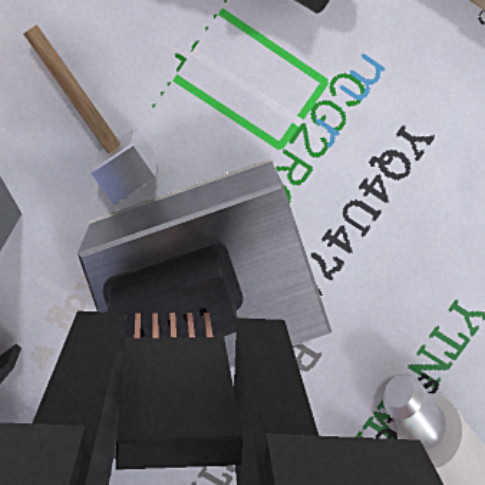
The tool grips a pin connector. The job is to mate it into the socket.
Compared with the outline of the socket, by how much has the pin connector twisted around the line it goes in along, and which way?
Clockwise, 21.3°.
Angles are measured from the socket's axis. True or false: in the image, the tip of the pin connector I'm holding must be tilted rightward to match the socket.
True
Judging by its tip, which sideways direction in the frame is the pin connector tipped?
Left
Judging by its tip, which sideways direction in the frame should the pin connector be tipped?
Right
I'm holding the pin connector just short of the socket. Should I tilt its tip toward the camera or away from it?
Away from the camera.
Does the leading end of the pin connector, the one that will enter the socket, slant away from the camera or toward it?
toward
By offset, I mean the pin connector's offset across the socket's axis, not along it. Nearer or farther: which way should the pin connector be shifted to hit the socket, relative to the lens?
Farther
